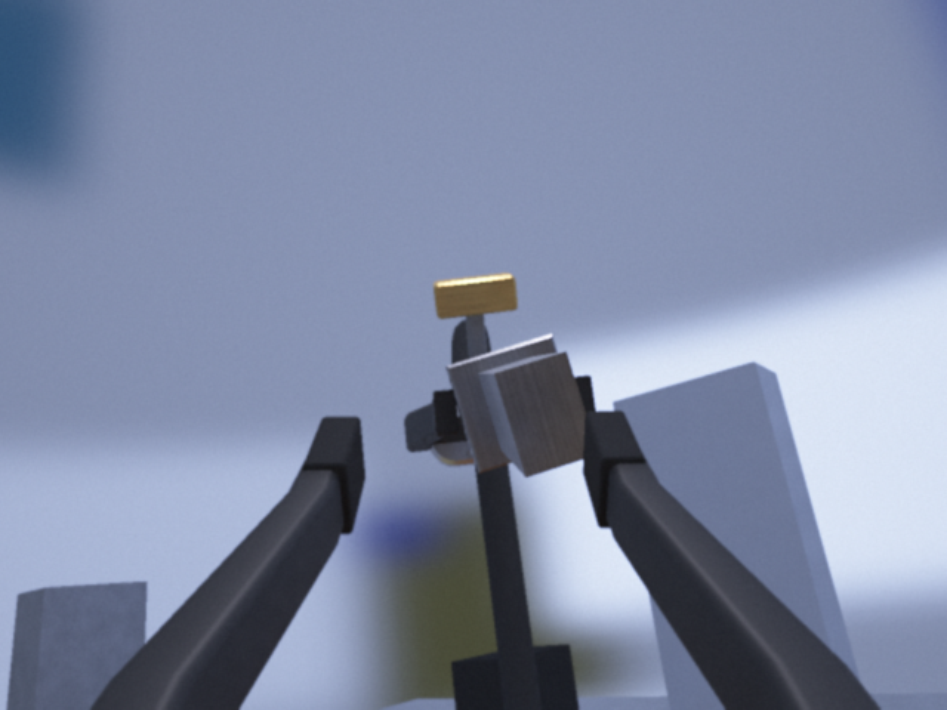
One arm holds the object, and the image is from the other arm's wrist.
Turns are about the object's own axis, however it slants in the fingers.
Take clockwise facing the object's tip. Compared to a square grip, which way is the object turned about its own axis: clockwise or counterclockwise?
counterclockwise
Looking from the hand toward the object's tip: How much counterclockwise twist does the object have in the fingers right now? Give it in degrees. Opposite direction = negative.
-11
